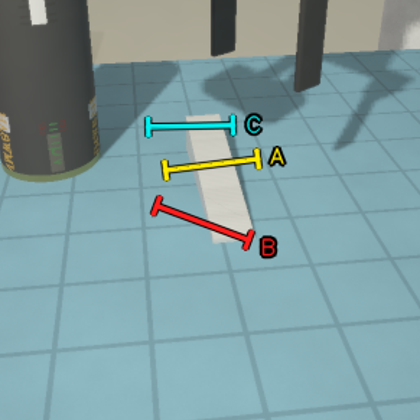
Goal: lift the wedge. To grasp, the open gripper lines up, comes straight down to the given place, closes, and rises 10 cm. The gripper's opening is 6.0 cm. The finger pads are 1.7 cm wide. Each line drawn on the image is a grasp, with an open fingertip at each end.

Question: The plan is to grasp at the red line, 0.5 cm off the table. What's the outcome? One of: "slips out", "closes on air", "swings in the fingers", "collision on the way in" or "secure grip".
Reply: slips out
